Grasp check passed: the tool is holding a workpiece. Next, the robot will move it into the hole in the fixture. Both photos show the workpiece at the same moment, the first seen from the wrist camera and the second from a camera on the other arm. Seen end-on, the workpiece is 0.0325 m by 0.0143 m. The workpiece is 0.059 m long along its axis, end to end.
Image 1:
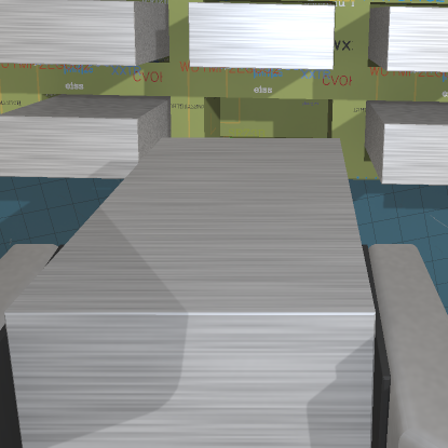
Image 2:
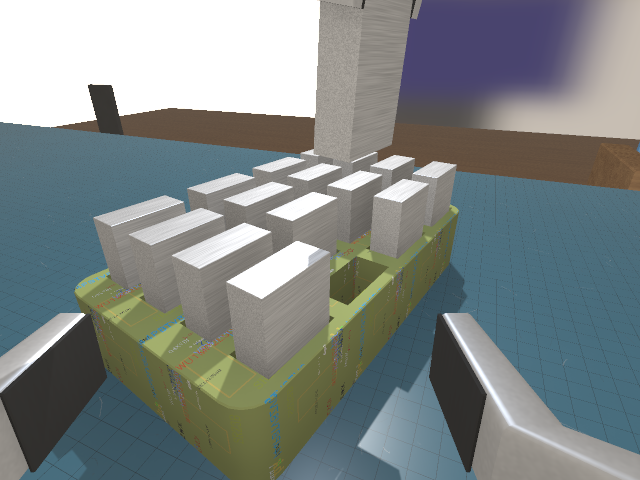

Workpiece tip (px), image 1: (251, 175)
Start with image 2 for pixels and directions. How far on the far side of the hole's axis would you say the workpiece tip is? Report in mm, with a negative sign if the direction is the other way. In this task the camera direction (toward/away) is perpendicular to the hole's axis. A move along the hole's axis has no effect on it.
+1
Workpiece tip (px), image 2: (355, 149)
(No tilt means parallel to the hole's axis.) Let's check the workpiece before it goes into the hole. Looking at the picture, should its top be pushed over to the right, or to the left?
Left
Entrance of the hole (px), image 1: (268, 129)
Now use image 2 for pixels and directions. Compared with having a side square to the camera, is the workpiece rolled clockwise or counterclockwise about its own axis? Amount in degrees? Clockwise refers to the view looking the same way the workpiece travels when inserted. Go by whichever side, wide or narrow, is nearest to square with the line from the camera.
Clockwise, 29 deg
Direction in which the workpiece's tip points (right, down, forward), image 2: [-0.05, 0.87, 0.48]
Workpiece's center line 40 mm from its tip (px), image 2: (367, 23)
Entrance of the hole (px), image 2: (352, 278)
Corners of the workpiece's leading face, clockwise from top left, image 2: (313, 154), (359, 138), (391, 144), (349, 163)
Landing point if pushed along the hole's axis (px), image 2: (349, 276)
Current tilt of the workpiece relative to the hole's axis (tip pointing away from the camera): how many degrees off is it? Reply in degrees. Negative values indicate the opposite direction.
+2
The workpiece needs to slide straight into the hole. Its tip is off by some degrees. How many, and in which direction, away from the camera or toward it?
2 degrees, away from the camera.
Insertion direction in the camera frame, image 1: [0.00, -0.18, 0.98]
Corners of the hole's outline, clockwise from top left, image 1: (203, 96), (332, 99), (331, 160), (204, 158)
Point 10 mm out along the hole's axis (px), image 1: (265, 136)
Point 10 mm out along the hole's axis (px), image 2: (353, 257)
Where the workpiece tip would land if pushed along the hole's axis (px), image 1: (269, 122)
